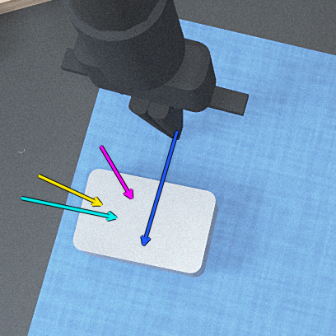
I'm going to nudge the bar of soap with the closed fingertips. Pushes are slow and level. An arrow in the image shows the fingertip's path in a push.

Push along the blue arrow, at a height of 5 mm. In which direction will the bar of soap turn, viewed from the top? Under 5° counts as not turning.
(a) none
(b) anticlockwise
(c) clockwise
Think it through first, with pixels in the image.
The push goes from (176, 131) to (143, 244).
In the image, it goes mostly down.
The center of mass is at (147, 223).
The push's line passes through the center of mass.
Pushing down, through the center of mass, slides it with almost no turn.
Answer: a
